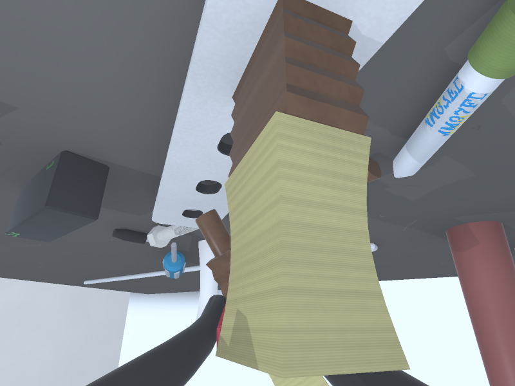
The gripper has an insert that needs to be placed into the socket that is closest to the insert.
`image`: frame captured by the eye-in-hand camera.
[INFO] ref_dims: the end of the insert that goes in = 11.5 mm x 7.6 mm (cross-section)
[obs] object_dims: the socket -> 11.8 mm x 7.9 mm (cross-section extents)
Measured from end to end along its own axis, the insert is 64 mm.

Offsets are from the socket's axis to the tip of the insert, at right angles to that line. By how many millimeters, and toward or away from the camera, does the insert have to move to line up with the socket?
4.8 mm away from the camera.

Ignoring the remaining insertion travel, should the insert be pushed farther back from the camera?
Yes.

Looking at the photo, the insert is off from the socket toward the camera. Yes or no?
Yes

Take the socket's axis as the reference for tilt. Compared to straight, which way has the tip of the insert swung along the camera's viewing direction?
Toward the camera

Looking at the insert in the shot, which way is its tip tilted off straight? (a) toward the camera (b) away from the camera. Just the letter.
a

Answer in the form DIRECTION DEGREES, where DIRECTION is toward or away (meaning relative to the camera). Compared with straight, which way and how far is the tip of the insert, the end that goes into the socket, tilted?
toward 12

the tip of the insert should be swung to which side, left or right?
right

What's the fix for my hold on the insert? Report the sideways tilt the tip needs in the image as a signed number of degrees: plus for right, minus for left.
33°
